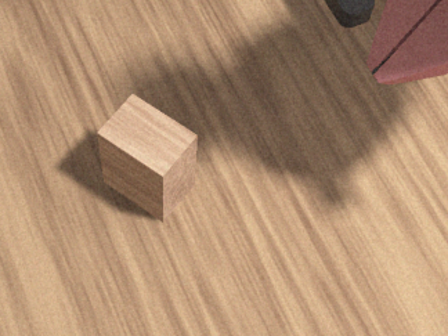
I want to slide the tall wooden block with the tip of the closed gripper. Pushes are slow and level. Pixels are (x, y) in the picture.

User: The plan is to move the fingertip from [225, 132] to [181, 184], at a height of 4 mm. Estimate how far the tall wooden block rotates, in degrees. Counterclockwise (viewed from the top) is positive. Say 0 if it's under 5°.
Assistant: -18
